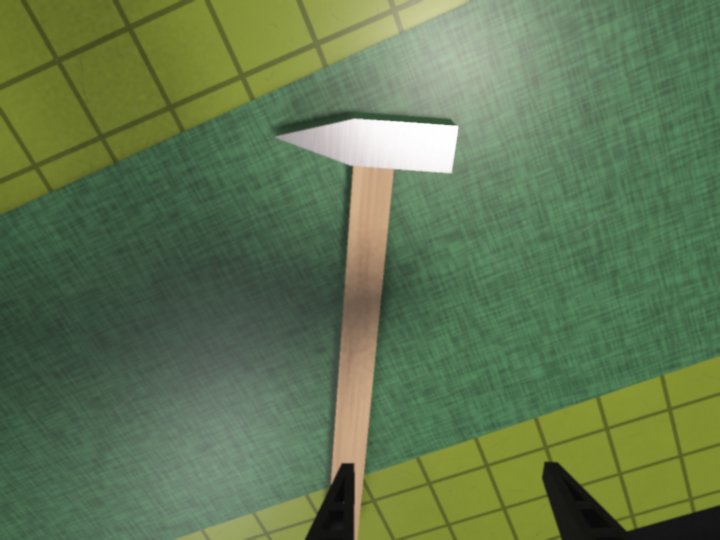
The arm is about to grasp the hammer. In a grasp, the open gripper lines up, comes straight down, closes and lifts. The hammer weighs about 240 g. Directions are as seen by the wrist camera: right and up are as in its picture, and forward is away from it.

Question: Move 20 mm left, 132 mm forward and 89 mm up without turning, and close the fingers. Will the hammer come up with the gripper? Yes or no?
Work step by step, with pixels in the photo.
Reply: Open fingertips: (314, 187) and (414, 186)
Their height above the table: 8 mm
Way in: clear.
The fingers overlap it by 8 mm from their tips.
Width at the pads: 18 mm
Once gripped, the pads press on it head-on.
Weight: about 240 g
Center of mass: (376, 186), 2 mm horizontally from the middle of where it's gripped
The pads can hold that.
Answer: Yes

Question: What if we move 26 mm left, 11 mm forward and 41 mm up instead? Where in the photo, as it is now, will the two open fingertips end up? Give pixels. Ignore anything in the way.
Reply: (258, 304) and (433, 303)

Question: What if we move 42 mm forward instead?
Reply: (355, 426) and (502, 425)
